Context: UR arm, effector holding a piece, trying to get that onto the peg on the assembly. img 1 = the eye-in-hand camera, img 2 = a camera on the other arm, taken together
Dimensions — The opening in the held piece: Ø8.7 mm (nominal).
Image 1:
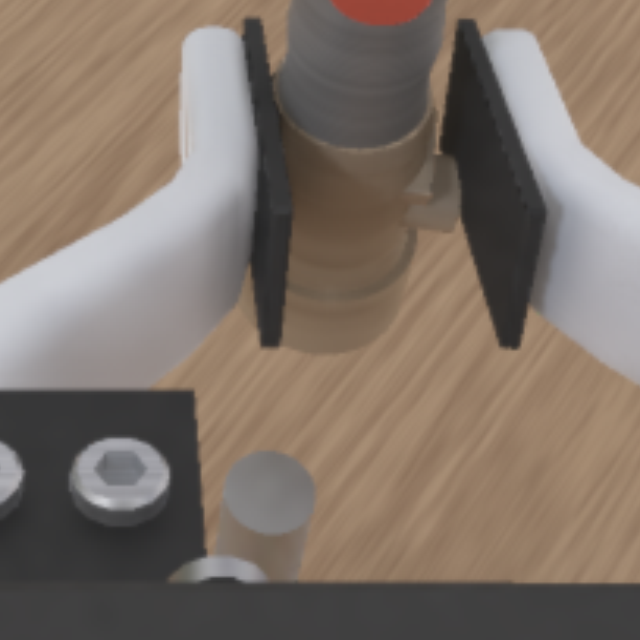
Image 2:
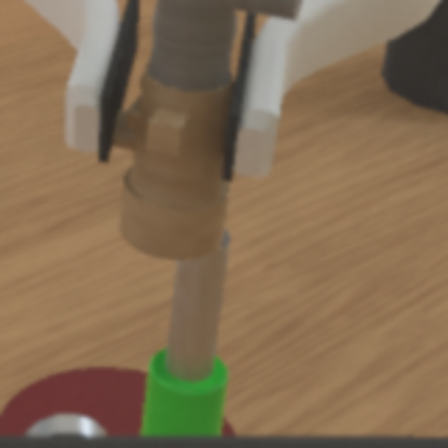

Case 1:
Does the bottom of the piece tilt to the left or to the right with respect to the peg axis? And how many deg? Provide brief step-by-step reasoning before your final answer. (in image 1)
Bottom at (316, 283)
30 mm back along its center line: (357, 68)
If it were straight, that would be at (358, 68)
The difference has a component of 1.6 px to the left
At about 12.65 px/mm, that's 1.6 / 12.65 = 0.1 mm
Its rear end leans asin(0.1 / 30) = 0° that way
Final answer: 0 degrees

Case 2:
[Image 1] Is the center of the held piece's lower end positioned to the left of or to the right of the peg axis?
Right

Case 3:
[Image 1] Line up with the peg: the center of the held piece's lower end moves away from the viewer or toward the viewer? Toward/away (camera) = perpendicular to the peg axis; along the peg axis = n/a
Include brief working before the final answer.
Image 1: bottom at (316, 283), peg at (270, 491)
Image 2: bottom at (170, 233), peg at (205, 235)
Let g be the gap along the axis, d the offset away from image 1's camera, and s the offset to the right in image 1
s ≈ 0.7 mm
In image 1 it looks 19.6 mm out along the axis: 0.47 g + 0.88 d = 19.6
In image 2 it looks -0.4 mm out along the axis: 0.86 g - 0.49 d + 0.14 s = -0.4
Solving: g = 9.3 mm, d = 17.3 mm
Final answer: Toward
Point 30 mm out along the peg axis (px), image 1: (304, 309)
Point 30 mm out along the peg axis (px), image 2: (225, 73)
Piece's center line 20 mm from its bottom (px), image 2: (183, 117)
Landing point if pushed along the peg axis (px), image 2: (165, 283)
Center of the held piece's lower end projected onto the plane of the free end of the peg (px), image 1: (306, 337)

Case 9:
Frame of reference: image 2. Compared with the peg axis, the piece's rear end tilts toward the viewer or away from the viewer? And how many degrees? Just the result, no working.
0 degrees
